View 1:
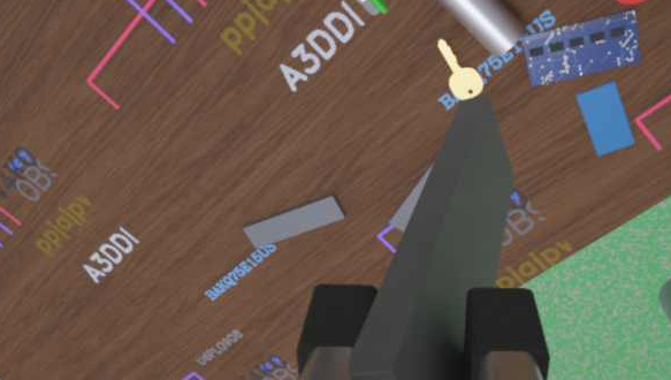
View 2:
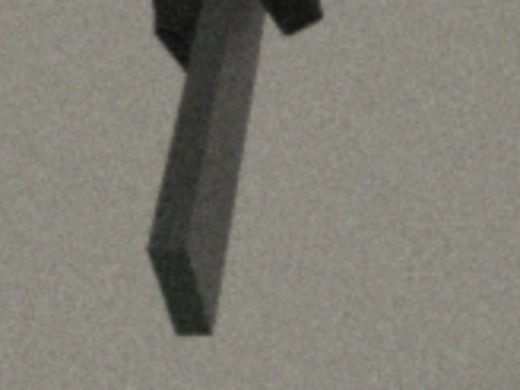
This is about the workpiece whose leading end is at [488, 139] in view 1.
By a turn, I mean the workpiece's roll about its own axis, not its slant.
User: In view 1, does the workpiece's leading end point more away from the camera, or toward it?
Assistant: Away

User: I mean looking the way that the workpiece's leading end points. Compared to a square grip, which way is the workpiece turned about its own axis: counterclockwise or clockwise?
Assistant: Counterclockwise
